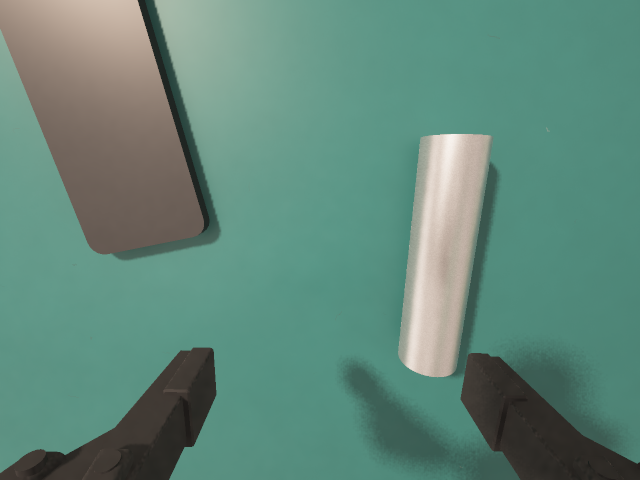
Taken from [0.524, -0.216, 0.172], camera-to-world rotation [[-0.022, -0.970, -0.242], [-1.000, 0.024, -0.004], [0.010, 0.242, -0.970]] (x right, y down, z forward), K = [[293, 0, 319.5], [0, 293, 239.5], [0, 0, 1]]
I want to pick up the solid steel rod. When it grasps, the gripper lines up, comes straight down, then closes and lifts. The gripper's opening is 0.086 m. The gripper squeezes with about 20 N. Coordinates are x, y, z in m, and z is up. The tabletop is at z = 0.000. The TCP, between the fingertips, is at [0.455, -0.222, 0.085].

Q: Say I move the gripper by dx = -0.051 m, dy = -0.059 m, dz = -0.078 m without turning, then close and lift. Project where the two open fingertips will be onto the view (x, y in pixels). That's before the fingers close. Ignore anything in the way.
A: [355, 355] and [487, 357]

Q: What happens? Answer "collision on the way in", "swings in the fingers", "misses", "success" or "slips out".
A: swings in the fingers

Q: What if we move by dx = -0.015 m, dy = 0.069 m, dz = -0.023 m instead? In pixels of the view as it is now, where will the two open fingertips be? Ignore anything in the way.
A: [78, 368] and [277, 372]
